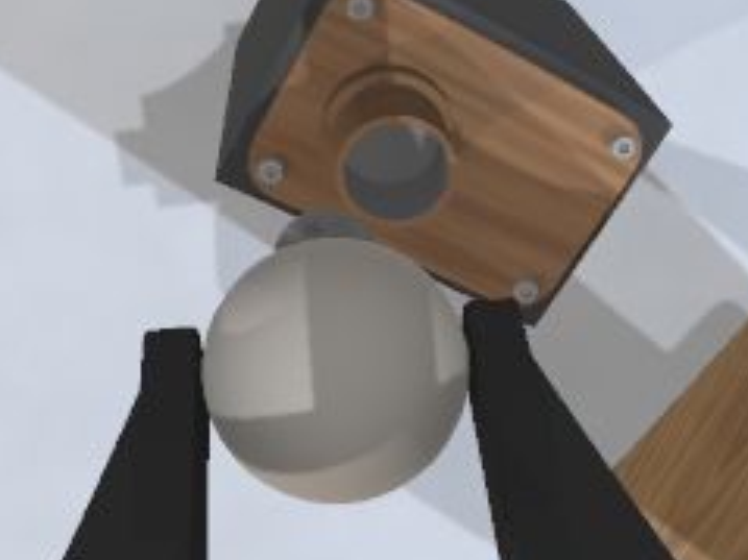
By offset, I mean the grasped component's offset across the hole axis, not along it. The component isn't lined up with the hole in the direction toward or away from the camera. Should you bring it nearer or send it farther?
Nearer

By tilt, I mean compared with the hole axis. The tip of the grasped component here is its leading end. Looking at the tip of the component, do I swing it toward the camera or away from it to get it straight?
Toward

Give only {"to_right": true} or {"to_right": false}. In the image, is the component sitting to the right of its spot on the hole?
{"to_right": false}
